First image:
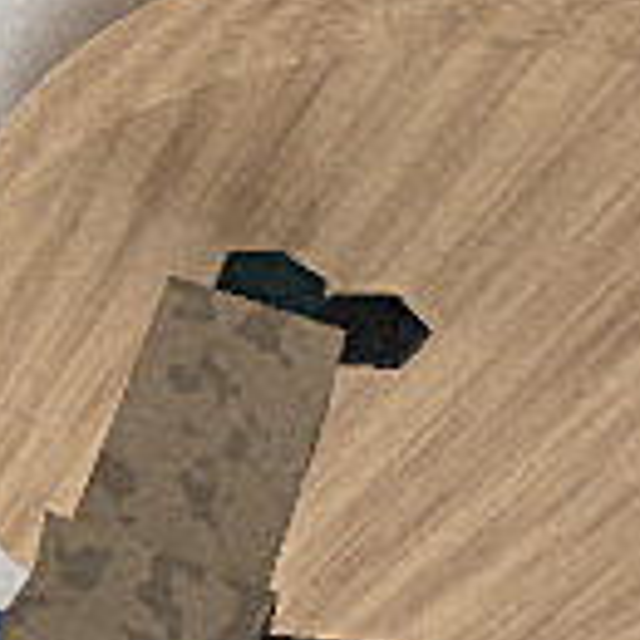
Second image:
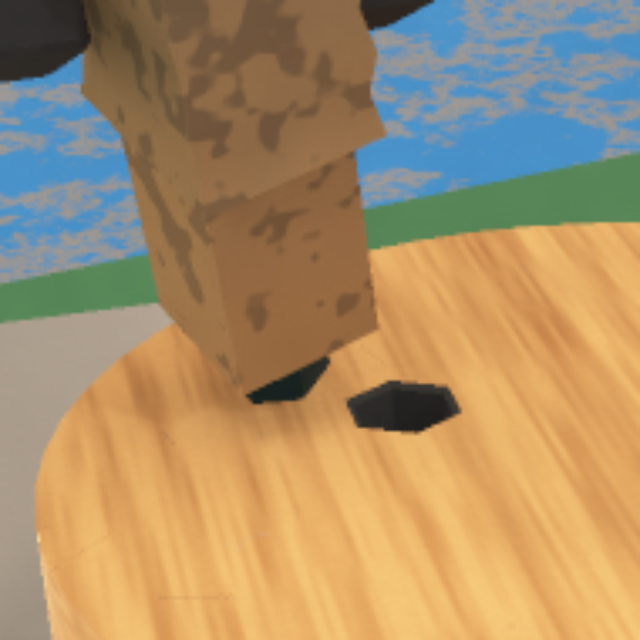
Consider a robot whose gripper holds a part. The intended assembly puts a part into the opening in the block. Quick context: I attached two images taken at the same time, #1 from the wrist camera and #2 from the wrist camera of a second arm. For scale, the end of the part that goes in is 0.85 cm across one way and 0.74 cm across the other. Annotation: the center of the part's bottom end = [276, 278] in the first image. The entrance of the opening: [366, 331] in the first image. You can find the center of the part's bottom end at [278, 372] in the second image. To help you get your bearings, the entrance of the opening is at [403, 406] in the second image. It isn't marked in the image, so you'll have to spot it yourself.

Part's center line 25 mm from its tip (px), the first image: [160, 596]
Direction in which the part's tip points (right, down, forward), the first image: [0.35, -0.80, 0.48]
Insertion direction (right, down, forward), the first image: [0.16, -0.71, 0.68]
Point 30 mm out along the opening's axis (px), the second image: [385, 41]
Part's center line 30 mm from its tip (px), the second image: [221, 60]
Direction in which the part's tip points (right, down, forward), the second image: [0.09, 0.68, 0.73]
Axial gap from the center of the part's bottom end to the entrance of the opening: 2.4 mm
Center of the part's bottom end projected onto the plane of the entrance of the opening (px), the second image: [280, 398]
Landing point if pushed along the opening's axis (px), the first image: [279, 253]
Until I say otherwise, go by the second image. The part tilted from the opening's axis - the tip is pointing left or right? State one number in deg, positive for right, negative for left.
4
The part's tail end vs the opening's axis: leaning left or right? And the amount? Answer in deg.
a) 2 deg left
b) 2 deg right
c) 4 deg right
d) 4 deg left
d
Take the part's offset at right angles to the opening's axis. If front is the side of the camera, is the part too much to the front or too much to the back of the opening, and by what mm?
Too much to the back, 2.8 mm.
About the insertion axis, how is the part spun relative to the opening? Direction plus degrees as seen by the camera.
CCW 19°
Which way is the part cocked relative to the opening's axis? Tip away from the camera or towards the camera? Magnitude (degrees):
Away, 16 deg
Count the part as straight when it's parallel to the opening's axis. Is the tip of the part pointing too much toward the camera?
No
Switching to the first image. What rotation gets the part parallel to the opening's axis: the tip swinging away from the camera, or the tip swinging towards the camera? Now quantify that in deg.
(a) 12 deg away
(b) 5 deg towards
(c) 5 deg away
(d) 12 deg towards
a
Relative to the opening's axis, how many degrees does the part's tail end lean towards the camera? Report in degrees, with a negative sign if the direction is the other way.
-12
